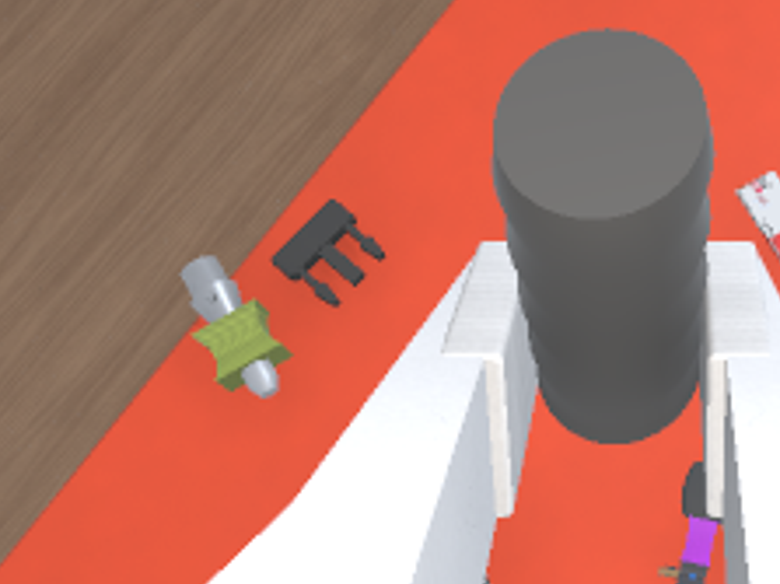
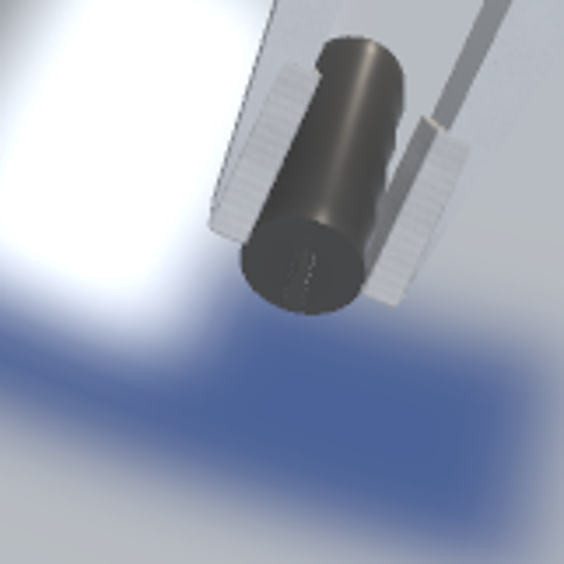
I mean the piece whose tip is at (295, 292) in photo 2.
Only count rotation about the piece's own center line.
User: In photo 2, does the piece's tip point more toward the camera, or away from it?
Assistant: Toward

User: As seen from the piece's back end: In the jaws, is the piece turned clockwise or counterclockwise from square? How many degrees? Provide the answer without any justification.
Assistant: Clockwise, 11°

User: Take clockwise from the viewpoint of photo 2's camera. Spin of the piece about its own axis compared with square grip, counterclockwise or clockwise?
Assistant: Counterclockwise
